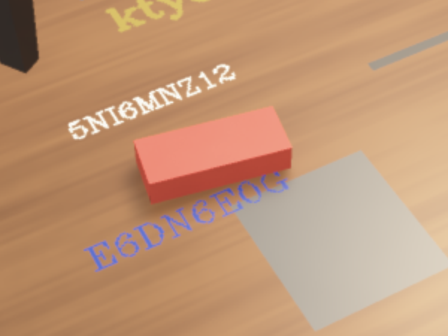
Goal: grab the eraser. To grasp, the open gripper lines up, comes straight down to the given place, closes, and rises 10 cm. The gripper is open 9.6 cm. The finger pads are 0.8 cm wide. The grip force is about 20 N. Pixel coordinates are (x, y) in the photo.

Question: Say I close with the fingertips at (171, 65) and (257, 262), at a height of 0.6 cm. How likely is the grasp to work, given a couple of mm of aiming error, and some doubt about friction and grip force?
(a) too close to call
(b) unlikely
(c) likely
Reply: c
